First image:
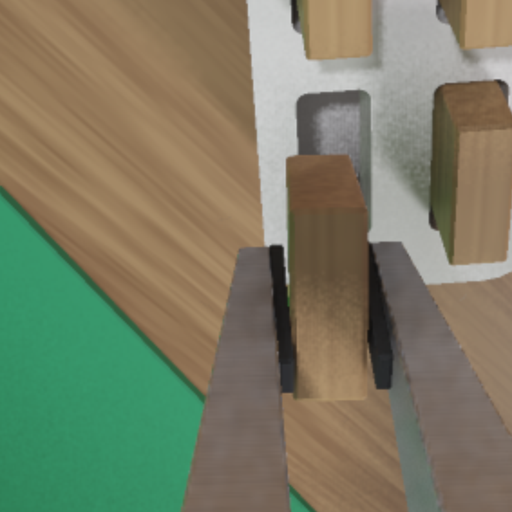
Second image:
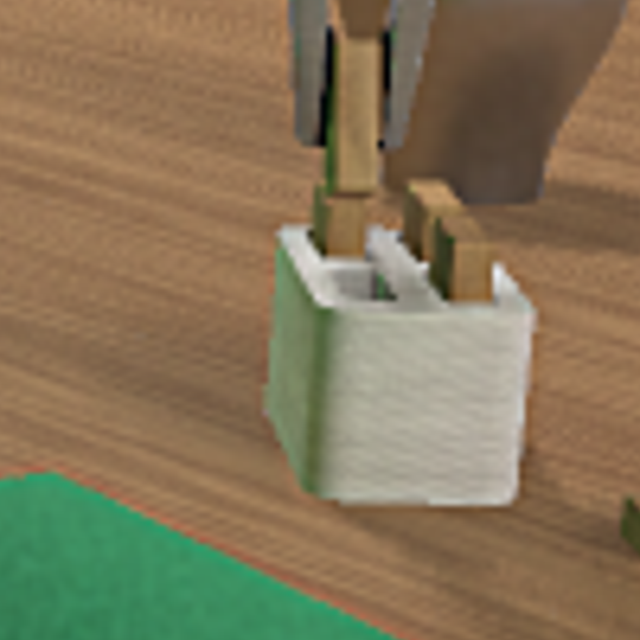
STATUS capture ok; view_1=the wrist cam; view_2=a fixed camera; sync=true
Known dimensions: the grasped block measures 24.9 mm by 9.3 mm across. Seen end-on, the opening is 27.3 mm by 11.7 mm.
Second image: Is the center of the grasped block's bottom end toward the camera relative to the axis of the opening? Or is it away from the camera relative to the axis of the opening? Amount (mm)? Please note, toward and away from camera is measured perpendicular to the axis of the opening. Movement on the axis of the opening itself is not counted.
Toward, 1.1 mm

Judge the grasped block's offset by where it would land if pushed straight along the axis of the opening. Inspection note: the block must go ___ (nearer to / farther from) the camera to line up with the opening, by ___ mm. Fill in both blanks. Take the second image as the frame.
Farther from, 1.1 mm

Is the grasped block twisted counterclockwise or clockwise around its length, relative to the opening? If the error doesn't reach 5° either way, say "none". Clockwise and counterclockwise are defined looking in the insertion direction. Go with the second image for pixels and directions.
none

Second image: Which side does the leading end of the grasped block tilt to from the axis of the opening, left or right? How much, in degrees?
Right, 4.1°

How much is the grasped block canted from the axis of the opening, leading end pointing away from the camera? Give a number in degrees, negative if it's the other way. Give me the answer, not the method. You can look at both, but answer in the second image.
-17.1

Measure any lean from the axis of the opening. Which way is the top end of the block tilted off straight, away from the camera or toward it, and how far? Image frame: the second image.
Away from the camera, 17.1 degrees
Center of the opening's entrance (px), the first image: [335, 168]
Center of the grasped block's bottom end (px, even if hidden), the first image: [318, 236]
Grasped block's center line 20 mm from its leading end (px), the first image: [325, 279]
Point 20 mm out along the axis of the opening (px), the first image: [347, 236]
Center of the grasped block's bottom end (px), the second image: [349, 197]
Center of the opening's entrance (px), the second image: [361, 284]
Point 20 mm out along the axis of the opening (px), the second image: [368, 191]
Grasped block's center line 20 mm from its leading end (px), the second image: [350, 102]
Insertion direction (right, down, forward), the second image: [-0.06, 0.94, 0.34]
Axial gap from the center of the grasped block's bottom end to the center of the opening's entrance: 18.8 mm
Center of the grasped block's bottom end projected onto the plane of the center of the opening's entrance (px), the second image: [342, 284]
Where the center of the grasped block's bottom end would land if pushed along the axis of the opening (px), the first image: [309, 172]
